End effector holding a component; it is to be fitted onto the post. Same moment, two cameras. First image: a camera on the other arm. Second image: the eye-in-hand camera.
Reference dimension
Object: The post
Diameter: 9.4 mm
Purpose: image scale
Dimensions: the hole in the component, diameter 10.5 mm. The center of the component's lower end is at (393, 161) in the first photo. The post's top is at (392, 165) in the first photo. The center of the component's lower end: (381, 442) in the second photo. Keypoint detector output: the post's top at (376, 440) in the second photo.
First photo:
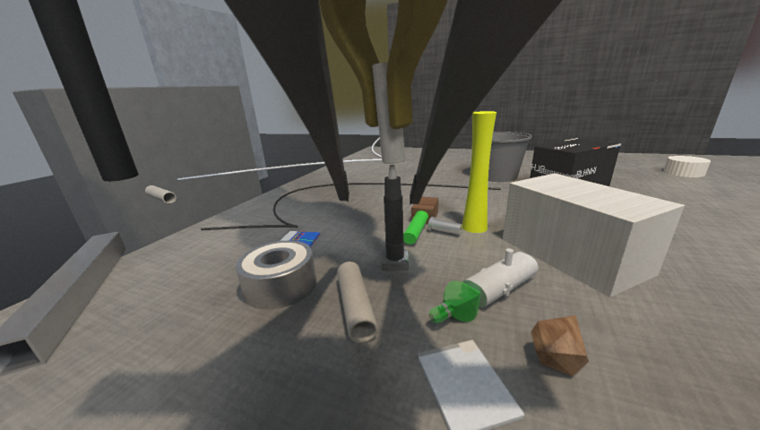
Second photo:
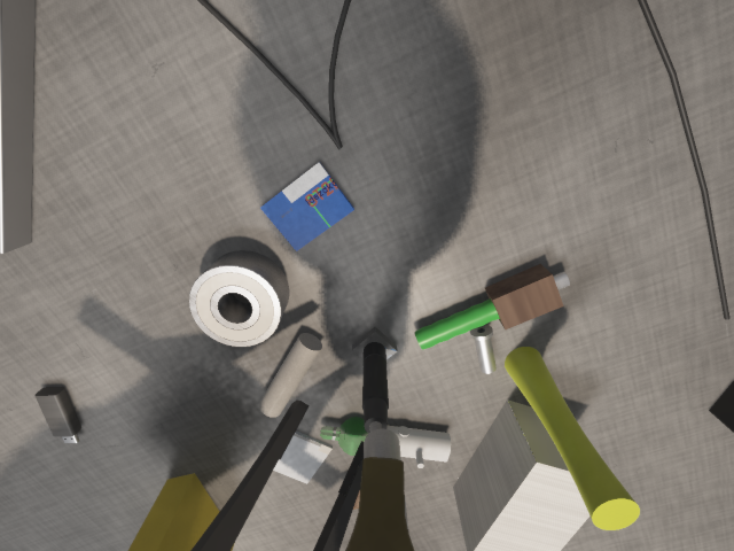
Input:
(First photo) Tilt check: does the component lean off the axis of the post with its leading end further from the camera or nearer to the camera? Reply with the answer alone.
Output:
Nearer

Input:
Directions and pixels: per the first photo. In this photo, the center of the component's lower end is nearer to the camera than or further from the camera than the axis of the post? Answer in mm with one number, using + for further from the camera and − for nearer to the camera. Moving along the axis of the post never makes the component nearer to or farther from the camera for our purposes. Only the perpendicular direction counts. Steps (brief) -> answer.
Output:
The first photo: leading end at (393, 161), post at (392, 165)
The second photo: leading end at (381, 442), post at (376, 440)
Let g be the gap along the axis, d the offset away from the first photo's camera, and s the offset to the right in the first photo
s ≈ 0.9 mm
In the first photo it looks 2.1 mm out along the axis: 0.97 g + 0.23 d = 2.1
In the second photo it looks 2.0 mm across the axis (right is positive): 0.72 d + 0.69 s = 2.0
Solving: g = 1.7 mm, d = 1.9 mm
Answer: 1.9

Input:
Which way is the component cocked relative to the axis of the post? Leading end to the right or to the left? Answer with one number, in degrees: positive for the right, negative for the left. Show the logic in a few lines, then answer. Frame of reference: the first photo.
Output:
Leading end at (393, 161)
30 mm back along its center line: (388, 101)
If it were straight, that would be at (391, 100)
The difference has a component of 3.4 px to the left
At about 2.03 px/mm, that's 3.4 / 2.03 = 1.7 mm
Its back end leans asin(1.7 / 30) = 3° that way, so its leading end points to the right
Answer: 3

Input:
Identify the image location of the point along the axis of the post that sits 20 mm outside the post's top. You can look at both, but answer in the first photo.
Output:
(390, 125)

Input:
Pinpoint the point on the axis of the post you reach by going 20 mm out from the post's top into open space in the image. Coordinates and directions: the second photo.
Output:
(376, 491)

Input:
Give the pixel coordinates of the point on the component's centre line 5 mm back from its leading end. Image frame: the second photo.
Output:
(382, 453)

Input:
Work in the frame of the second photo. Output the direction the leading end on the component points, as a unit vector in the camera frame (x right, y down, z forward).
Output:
[0.01, -0.31, 0.95]

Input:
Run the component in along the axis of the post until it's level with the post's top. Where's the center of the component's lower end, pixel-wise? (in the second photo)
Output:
(381, 439)

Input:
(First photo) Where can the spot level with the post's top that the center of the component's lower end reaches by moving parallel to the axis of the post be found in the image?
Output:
(393, 164)

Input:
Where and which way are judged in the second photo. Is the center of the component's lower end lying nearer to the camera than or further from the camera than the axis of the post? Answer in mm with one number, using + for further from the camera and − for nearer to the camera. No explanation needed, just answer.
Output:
-0.7
